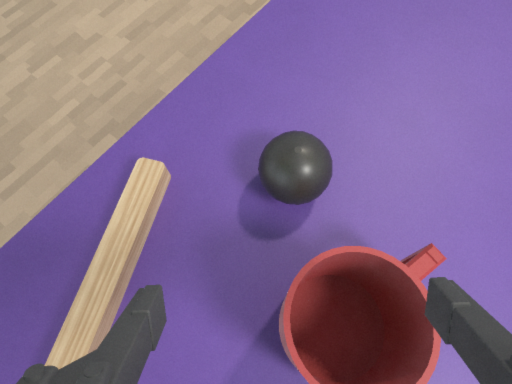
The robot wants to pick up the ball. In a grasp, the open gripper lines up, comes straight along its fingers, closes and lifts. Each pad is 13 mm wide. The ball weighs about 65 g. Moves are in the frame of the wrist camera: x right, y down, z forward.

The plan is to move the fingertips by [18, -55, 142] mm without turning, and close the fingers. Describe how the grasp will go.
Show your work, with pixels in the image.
Open fingertips: [235, 174] and [359, 170]
Their height above the table: 36 mm
Way in: clear.
The fingers overlap it by 20 mm from their tips.
Width at the pads: 54 mm
Once gripped, the pads press on it about 15° from head-on.
Weight: about 65 g
Center of mass: [295, 168]
The pads can hold that.
Answer: It's held firmly, and lifts cleanly.
